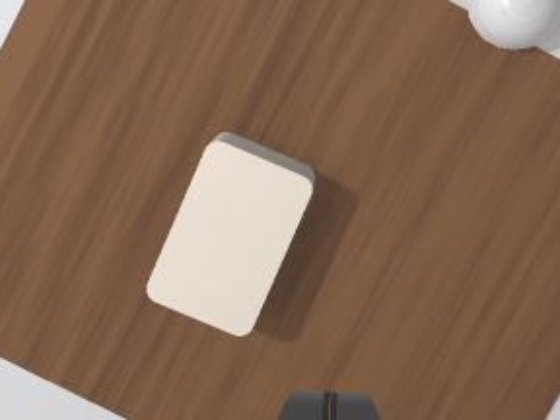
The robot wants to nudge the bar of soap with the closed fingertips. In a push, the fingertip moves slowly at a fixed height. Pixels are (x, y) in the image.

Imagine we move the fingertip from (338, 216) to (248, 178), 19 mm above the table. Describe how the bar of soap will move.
It slides, and turns counterclockwise by about 35° (seen from above).
